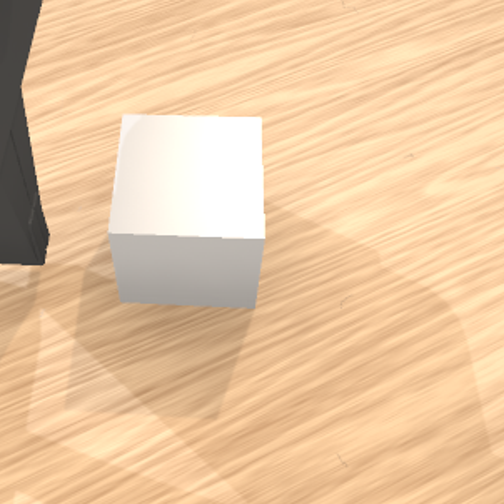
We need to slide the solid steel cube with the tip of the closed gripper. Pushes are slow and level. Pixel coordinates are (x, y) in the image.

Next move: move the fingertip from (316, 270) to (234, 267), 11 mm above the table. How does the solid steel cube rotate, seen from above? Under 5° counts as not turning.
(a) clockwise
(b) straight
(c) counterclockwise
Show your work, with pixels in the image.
In the image, it goes mostly left.
The center of mass is at (189, 211). Projected to the push's height, it's at (189, 229).
The push's line passes below the center of mass.
Pushing left, below the center of mass, turns it clockwise.
Answer: a
